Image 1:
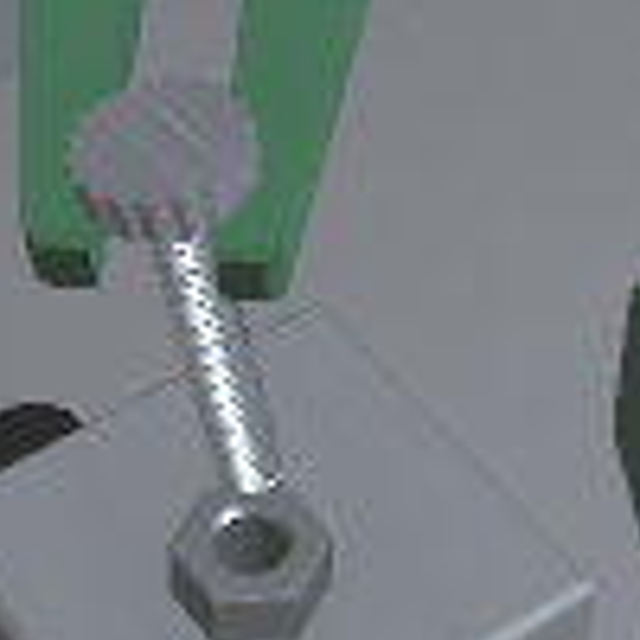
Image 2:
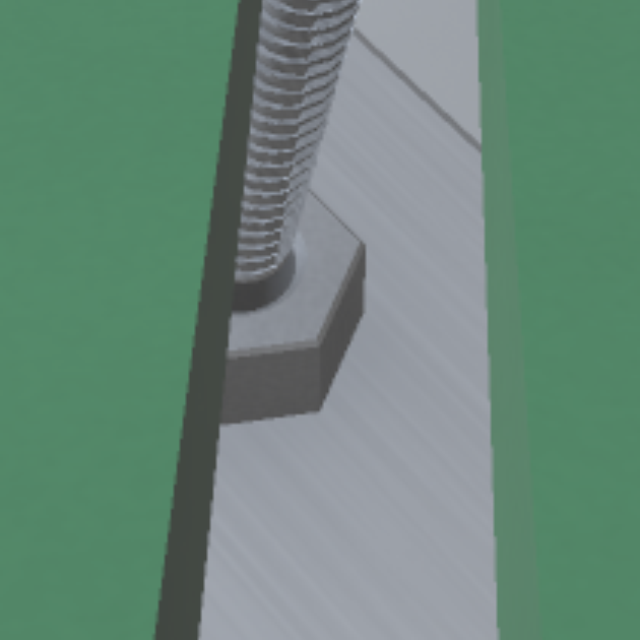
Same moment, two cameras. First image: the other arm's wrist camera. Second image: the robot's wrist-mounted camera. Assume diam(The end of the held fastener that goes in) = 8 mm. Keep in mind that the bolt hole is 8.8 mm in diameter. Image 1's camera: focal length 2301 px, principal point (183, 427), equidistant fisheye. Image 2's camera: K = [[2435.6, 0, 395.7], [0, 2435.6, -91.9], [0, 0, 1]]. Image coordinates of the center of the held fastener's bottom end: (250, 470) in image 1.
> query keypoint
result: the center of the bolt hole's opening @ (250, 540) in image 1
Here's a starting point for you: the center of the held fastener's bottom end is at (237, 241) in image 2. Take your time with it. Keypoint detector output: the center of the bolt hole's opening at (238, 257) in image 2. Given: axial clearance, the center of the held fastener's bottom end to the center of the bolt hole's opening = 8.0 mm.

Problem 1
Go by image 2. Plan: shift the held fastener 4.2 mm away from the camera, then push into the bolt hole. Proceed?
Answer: No. Tilt the held fastener's upper end 9° left, pivoting on its tip. Then make that move, and slide it straight in.
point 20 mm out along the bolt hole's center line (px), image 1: (248, 432)
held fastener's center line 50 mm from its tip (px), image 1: (164, 161)
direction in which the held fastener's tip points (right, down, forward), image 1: [0.20, 0.64, 0.74]
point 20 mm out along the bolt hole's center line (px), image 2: (233, 91)
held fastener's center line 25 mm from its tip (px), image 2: (293, 18)
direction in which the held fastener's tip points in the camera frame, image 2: [-0.19, 0.68, 0.71]
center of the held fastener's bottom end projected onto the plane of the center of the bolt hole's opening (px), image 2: (239, 304)
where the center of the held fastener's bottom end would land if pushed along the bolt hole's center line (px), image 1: (251, 512)
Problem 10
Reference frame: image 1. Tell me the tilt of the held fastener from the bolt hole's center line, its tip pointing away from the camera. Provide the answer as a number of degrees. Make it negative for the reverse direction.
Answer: -1
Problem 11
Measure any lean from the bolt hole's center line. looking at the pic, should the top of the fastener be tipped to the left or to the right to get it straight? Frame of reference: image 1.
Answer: right
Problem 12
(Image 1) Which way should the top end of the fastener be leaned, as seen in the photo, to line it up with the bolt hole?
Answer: Right
